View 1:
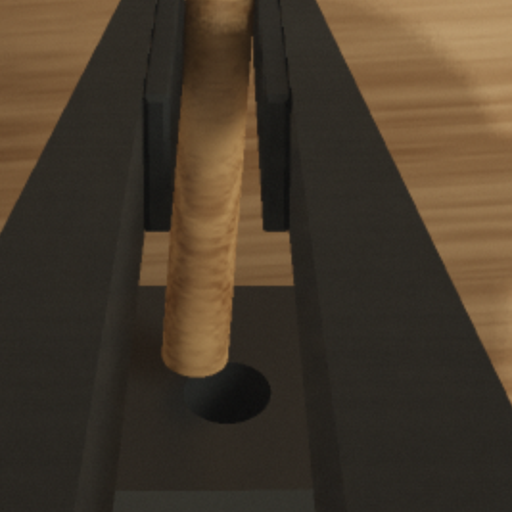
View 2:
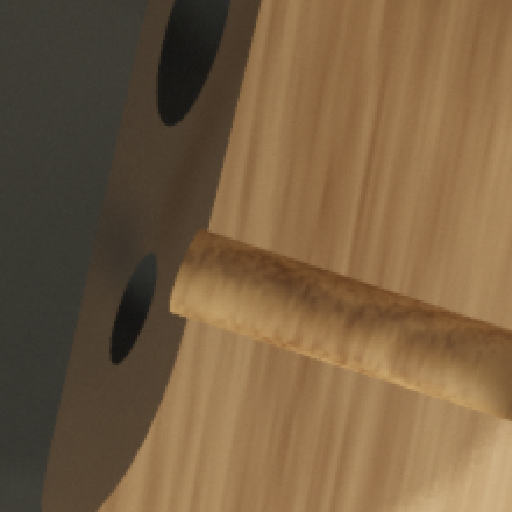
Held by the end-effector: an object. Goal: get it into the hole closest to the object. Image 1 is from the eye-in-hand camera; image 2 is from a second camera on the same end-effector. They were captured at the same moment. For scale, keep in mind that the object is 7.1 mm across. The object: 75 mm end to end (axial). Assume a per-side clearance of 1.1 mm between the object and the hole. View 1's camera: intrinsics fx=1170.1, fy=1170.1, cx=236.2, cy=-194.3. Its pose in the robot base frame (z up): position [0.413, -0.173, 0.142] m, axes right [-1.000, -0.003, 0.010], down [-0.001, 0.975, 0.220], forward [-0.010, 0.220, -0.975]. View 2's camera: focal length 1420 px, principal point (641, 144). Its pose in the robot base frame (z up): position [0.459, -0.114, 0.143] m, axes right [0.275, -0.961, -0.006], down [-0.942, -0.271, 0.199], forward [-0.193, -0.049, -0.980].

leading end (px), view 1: (194, 355)
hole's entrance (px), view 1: (227, 391)
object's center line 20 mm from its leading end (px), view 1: (207, 183)
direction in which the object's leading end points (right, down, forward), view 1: [-0.07, 0.98, 0.17]
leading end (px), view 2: (186, 270)
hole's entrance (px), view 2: (134, 308)
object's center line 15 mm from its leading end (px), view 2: (363, 327)
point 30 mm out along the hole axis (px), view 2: (494, 406)
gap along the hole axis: 2.9 mm
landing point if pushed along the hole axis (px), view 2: (152, 261)
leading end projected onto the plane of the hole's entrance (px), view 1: (195, 378)

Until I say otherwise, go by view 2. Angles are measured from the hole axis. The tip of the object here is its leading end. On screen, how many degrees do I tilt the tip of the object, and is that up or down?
3°, down

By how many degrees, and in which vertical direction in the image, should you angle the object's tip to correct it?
3° down

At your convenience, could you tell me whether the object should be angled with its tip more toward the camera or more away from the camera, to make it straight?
Away

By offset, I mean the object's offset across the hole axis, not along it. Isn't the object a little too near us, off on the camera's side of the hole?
No

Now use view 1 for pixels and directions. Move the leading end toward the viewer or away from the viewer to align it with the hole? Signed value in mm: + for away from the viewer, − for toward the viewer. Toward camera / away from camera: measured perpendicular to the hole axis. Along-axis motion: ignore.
-2.1

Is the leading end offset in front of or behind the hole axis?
behind
